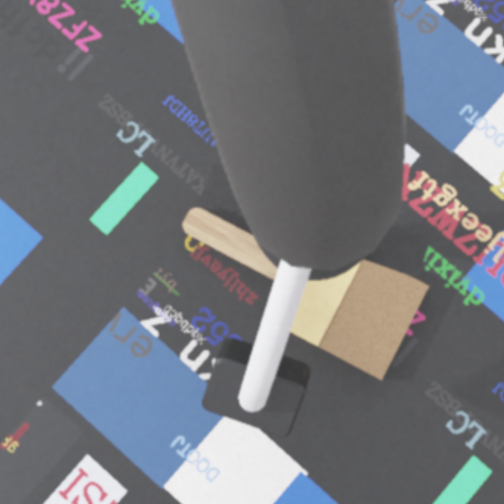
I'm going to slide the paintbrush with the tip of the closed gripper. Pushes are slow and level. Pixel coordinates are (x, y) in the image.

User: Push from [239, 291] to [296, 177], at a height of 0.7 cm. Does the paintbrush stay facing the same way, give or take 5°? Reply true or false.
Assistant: false
